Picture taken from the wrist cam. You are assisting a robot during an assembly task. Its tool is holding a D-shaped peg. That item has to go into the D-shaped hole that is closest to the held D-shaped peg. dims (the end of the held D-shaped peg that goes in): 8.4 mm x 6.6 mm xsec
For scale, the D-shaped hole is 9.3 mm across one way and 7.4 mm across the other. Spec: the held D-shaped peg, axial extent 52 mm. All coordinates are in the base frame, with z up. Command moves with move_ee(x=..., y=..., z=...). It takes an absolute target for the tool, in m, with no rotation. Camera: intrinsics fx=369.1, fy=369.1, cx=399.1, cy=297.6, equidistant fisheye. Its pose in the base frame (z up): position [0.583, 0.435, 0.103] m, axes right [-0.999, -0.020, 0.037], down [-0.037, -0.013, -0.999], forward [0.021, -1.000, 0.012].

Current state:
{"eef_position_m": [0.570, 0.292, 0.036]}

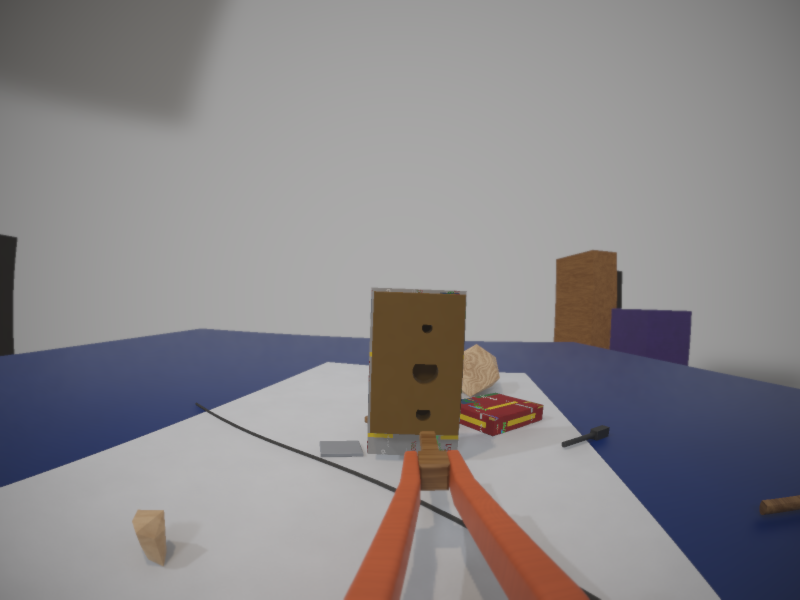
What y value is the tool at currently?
0.292
